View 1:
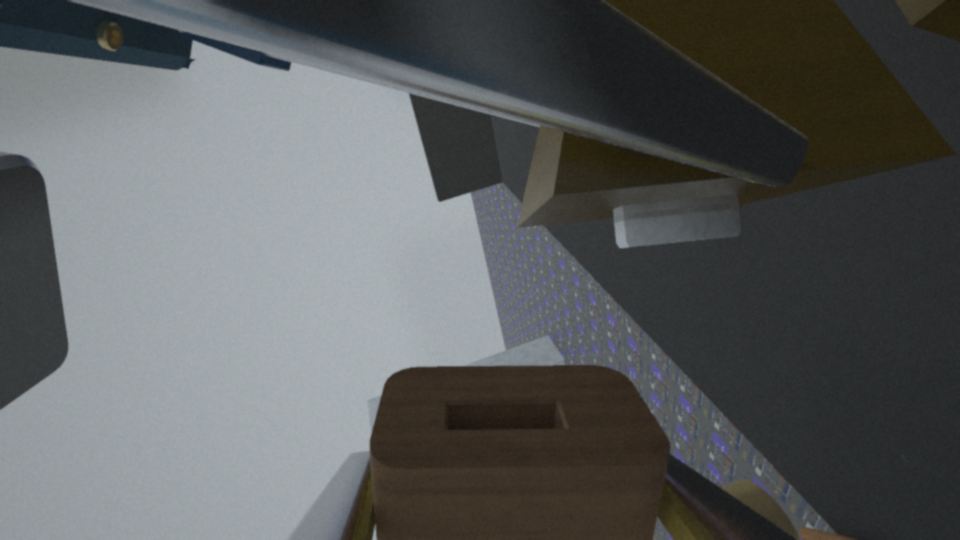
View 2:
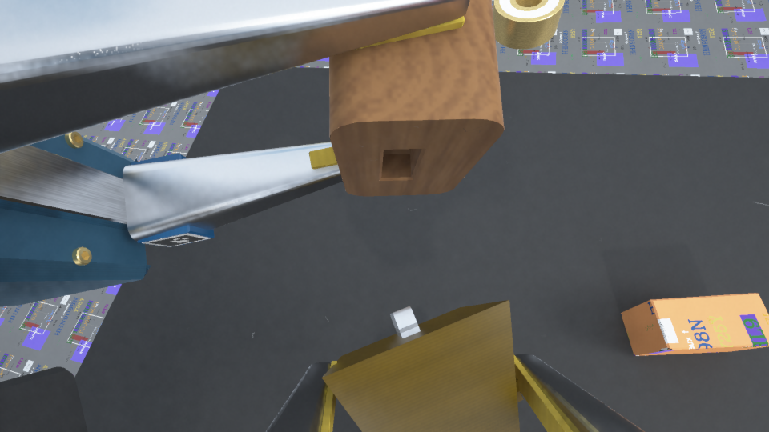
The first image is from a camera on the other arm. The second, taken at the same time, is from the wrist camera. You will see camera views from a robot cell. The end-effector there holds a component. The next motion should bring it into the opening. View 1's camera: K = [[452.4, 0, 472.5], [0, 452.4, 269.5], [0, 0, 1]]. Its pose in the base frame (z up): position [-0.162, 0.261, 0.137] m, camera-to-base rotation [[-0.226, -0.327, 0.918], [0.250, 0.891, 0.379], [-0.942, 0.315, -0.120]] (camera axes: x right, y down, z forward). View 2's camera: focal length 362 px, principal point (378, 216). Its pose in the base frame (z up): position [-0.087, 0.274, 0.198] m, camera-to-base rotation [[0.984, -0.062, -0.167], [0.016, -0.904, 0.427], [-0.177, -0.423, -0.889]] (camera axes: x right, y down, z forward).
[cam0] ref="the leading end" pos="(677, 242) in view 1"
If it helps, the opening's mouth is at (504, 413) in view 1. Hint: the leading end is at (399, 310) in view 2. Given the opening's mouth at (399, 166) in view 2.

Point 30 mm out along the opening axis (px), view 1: (511, 261)
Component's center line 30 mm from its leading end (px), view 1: (659, 61)
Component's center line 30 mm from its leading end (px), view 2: (442, 421)
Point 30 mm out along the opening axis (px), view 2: (405, 305)
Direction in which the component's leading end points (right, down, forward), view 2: [-0.36, -0.90, 0.25]
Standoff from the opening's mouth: 33.2 mm
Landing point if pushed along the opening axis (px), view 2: (394, 195)
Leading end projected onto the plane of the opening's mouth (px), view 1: (648, 410)
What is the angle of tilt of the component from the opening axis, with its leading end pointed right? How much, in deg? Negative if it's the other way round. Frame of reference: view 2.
-20
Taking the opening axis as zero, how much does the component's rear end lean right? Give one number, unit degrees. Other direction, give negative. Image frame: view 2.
+20
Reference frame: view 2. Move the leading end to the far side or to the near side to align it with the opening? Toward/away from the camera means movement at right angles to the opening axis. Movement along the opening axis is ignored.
Near side
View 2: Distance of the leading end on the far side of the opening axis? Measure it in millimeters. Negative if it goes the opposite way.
+27.5
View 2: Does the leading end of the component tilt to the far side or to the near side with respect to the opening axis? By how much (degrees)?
Far side, 5°
